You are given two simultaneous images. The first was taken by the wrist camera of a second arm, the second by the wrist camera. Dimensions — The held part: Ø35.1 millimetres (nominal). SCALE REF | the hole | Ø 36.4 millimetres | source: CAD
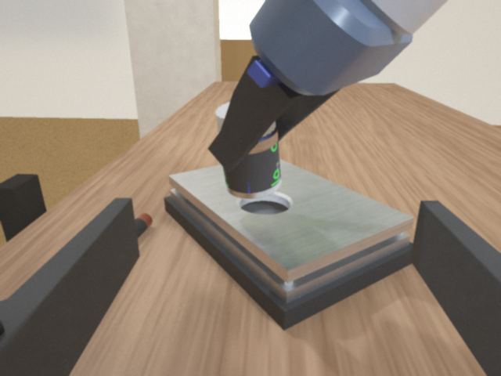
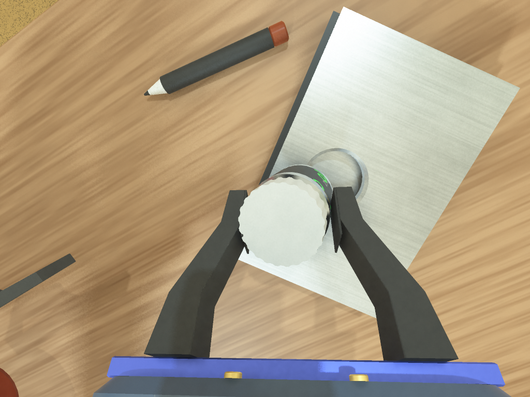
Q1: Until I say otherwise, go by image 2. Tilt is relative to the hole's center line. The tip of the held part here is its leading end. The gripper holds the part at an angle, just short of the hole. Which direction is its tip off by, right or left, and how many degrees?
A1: Right, 11 degrees
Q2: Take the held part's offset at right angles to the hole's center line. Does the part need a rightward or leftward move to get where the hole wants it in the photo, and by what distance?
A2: Rightward, 21 mm
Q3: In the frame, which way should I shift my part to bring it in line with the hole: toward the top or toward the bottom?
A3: top
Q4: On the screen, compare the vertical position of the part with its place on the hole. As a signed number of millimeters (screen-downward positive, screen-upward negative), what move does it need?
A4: -5 mm
